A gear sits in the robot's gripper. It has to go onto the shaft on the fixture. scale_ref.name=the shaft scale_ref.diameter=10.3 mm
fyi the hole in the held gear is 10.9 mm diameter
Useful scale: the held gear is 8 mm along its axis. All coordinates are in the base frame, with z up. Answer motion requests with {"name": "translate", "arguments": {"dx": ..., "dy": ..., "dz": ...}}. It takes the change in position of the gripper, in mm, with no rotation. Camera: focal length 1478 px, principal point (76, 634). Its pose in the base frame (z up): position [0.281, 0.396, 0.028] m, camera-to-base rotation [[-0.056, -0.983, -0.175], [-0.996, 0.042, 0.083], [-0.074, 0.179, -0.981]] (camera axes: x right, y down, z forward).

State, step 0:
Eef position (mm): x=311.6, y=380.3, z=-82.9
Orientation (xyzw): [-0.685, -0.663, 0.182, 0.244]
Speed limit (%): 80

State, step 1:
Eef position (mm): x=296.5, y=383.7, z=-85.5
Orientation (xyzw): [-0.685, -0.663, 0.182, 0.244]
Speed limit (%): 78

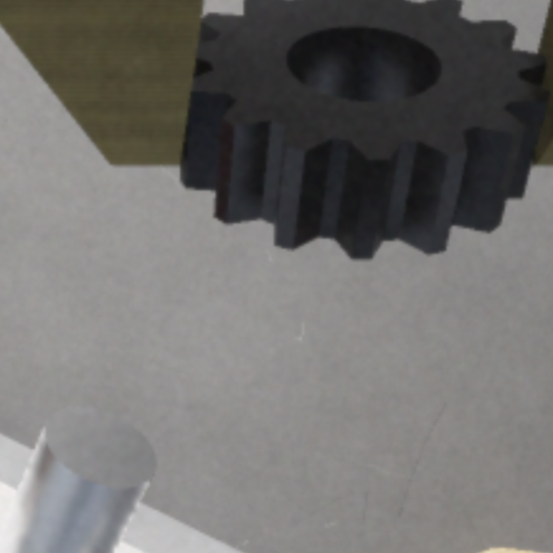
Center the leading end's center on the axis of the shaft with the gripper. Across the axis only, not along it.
{"name": "translate", "arguments": {"dx": 1.7, "dy": 7.8, "dz": 3.7}}
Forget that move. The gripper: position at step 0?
x=311.6, y=380.3, z=-82.9
